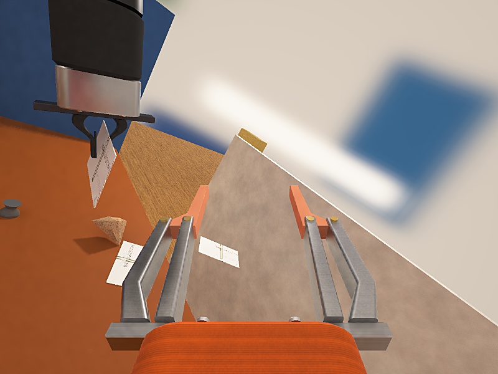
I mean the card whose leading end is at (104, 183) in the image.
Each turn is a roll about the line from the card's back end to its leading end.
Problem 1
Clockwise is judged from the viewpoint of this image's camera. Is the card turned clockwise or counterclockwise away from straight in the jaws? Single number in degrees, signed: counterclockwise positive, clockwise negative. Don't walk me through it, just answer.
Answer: -17
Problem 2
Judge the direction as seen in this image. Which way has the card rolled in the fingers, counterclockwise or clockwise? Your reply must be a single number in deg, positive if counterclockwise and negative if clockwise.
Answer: -17
